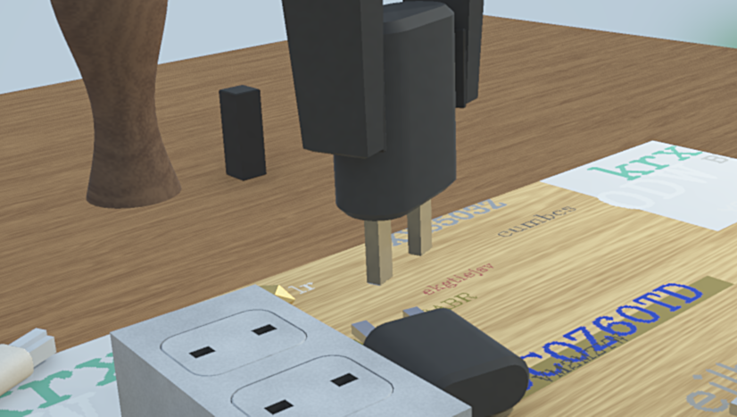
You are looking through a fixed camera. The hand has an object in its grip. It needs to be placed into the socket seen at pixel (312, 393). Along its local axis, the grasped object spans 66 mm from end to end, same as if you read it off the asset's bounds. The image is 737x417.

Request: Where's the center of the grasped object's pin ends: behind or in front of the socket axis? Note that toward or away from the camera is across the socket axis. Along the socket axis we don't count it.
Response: In front
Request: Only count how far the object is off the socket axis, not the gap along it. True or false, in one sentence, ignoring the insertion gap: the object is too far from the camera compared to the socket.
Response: False, it is not too far from the camera.
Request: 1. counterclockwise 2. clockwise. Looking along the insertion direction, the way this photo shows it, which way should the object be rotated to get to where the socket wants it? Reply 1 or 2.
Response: 2
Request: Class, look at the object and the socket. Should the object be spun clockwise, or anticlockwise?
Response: clockwise
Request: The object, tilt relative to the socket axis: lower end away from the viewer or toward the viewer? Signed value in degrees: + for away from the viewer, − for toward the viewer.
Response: -1
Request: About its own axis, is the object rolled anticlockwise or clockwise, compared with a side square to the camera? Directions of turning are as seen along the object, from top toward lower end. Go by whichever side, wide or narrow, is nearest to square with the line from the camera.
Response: Clockwise
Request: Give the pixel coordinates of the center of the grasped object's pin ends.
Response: [400, 266]
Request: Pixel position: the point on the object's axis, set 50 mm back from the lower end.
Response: [394, 77]
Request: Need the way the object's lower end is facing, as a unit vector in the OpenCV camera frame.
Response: [0.04, 0.95, 0.32]
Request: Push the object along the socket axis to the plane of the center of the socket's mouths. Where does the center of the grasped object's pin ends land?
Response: [404, 391]
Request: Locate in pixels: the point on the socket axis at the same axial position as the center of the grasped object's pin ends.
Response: [304, 268]
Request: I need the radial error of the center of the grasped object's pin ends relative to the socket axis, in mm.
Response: 25.4 mm
